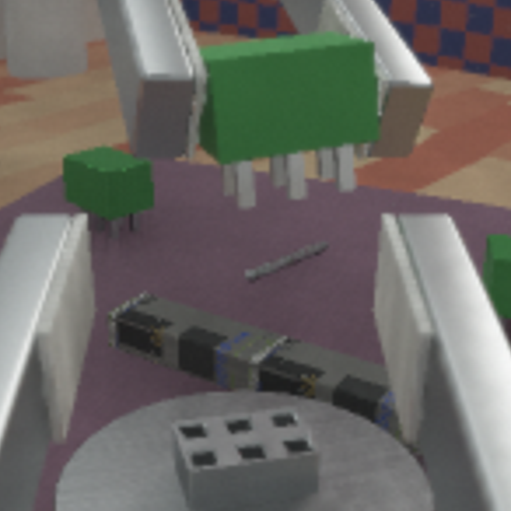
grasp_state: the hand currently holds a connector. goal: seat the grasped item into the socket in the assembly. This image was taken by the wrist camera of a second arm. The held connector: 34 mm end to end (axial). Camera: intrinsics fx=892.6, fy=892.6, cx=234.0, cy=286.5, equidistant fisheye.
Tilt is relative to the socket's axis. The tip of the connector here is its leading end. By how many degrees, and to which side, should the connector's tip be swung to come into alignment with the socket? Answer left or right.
6.3 degrees, left
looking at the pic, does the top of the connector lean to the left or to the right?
left
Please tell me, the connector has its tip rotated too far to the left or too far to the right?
Too far to the right.
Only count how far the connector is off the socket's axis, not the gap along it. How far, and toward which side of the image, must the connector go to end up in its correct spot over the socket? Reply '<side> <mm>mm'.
left 8.4mm
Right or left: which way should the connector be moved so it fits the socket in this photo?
left
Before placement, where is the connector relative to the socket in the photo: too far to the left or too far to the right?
It's too far to the right.
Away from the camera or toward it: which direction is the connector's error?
Away from the camera.
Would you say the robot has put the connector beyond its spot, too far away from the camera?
Yes
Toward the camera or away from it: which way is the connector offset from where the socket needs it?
Away
